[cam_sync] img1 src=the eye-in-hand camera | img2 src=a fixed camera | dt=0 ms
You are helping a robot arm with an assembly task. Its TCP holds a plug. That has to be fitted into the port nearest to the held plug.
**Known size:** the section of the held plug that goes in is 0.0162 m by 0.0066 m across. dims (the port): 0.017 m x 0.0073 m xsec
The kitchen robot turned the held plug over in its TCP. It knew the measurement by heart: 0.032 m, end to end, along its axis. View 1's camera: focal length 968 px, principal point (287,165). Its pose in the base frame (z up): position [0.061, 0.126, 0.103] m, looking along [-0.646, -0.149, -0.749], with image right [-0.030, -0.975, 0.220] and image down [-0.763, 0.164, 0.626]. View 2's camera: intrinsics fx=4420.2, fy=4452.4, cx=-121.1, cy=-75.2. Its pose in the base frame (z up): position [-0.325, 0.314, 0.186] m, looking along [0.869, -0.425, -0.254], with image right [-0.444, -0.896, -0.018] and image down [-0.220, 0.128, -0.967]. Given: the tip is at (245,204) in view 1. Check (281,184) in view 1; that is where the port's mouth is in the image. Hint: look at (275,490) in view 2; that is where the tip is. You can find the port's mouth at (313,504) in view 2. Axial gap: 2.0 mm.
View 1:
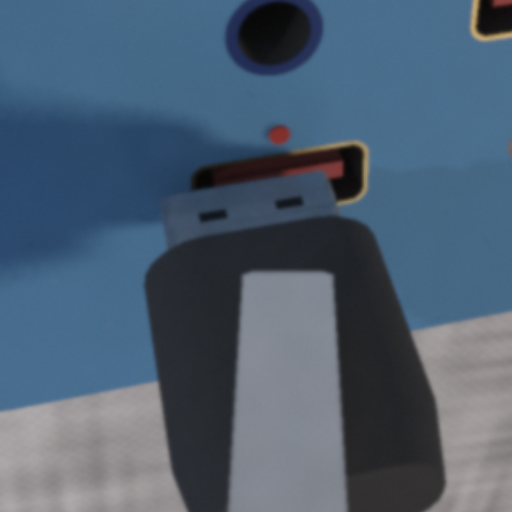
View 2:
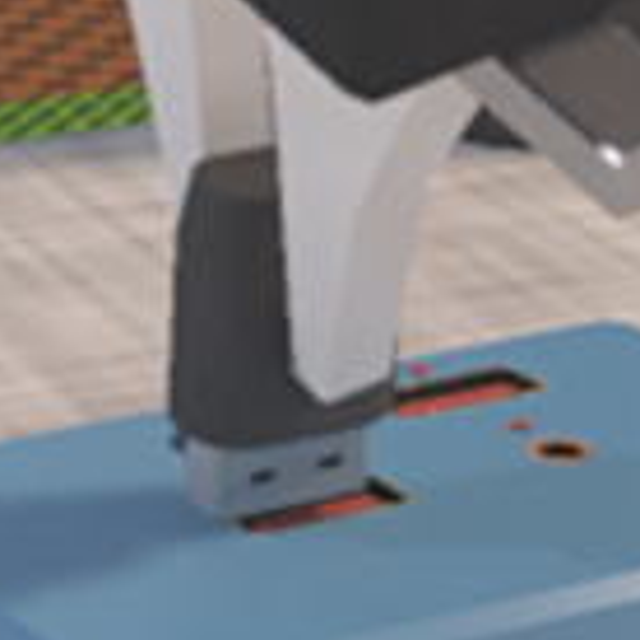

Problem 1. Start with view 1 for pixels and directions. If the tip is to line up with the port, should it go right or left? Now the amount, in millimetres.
Right, 4.0 mm
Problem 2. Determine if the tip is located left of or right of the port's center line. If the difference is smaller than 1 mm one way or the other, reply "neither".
Left
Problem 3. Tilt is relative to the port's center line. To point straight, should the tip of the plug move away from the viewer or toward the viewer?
away
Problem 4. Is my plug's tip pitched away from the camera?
No.
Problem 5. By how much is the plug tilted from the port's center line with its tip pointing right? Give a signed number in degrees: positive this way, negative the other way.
+1
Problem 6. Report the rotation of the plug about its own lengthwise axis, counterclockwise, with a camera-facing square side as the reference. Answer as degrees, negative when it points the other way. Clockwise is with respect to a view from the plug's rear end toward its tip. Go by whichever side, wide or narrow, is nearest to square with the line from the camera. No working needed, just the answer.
-7
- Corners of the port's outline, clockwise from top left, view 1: (193,170), (364,142), (362,197), (200,225)
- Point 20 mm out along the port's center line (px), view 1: (332,336)
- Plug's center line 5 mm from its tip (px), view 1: (255,242)
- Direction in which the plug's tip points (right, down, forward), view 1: [-0.22, -0.70, 0.68]
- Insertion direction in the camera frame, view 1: [-0.22, -0.63, 0.75]
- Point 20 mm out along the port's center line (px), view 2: (315,296)
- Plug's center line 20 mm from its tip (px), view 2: (287,289)
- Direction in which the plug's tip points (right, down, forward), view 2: [-0.02, 0.94, 0.34]
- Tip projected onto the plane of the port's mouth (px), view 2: (275,512)
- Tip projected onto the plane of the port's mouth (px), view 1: (241,190)
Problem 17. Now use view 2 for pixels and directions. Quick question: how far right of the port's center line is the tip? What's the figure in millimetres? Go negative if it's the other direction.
-3.5
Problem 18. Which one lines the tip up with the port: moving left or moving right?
Right
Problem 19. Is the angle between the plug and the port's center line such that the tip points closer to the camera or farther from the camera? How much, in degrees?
Farther, 5°
